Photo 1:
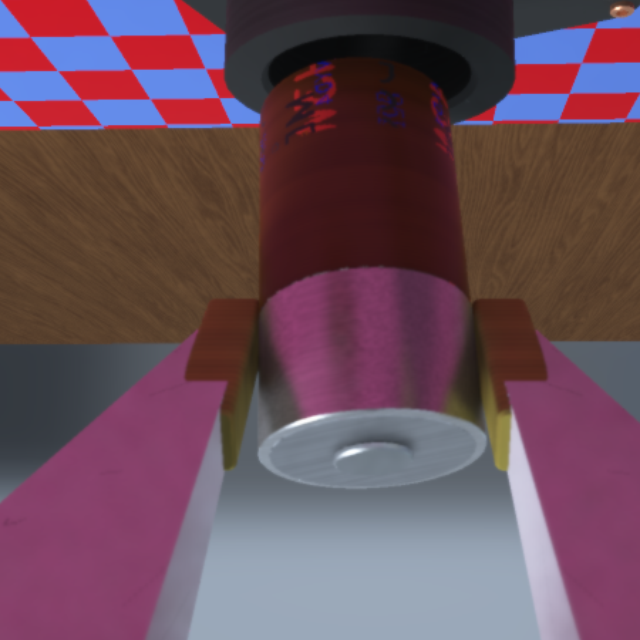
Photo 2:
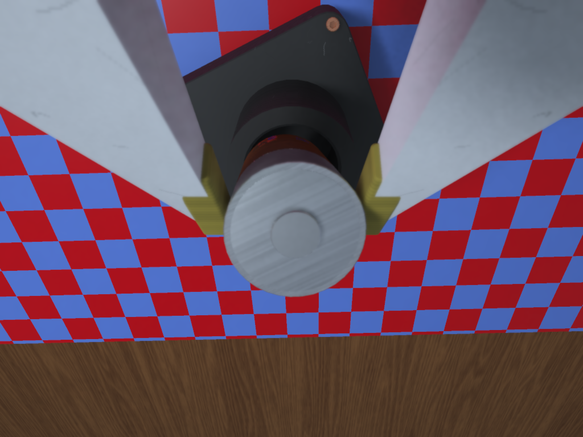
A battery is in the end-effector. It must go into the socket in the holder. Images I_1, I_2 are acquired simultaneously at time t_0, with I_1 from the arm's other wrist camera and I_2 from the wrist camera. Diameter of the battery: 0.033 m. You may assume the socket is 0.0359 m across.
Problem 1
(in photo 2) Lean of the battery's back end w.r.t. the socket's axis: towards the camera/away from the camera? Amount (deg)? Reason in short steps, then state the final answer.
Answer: If it were straight, the battery would be seen about 29° from end-on
It's seen about 12° from end-on
Its back end leans 29 - 12 = 17° towards the camera, so its tip points away from the camera
=> towards, 17°
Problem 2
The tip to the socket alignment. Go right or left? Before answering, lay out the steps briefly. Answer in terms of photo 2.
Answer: Tip at (285, 178), socket at (292, 170)
Gap along the axis ≈ 7.0 mm
Pushed straight in, it lands at (285, 170)
Its miss has a component of 6.8 px left
Scale that way ≈ 2.57 px/mm
Offset = 6.8 / 2.57 = 2.6 mm
=> right
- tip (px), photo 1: (354, 119)
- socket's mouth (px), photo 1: (369, 83)
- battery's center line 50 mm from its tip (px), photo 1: (369, 383)
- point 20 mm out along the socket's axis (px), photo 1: (369, 191)
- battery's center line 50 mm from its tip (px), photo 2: (292, 218)
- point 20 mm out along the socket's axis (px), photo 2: (292, 197)
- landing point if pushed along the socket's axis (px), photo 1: (354, 82)
